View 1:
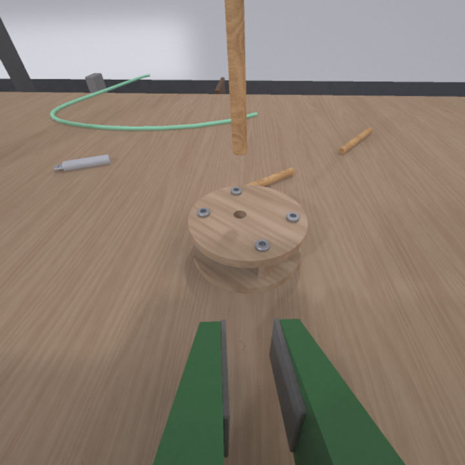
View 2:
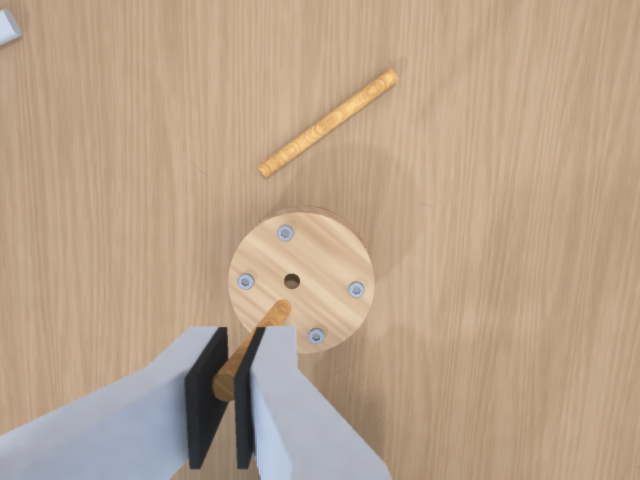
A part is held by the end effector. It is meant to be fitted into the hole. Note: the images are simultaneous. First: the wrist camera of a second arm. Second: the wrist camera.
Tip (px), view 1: (240, 153)
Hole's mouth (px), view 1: (240, 214)
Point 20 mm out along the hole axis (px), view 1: (240, 181)
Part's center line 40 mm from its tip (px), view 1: (235, 38)
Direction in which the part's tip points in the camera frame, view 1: [0.05, 0.81, 0.58]
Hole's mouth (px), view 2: (292, 281)
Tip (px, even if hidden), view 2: (282, 307)
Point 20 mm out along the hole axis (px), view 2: (287, 295)
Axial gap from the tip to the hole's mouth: 34.0 mm
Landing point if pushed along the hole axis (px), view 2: (291, 281)
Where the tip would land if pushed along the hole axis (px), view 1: (239, 214)
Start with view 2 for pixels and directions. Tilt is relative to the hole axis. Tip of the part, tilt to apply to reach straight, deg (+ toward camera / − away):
5.7°
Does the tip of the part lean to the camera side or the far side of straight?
It leans to the far side, by 5.7°.
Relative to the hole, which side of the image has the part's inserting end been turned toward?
Right
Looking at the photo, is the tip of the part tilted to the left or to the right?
To the right.
